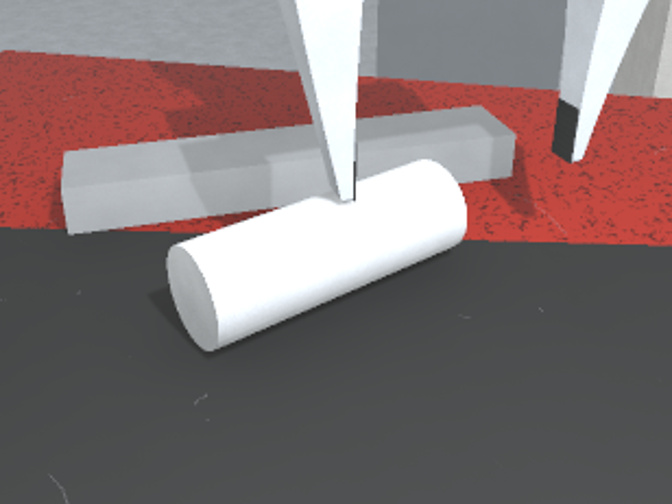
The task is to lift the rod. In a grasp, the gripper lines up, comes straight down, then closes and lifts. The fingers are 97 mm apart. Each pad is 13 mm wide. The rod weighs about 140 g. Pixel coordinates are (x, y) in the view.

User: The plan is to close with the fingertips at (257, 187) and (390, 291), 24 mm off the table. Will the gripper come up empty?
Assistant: No.
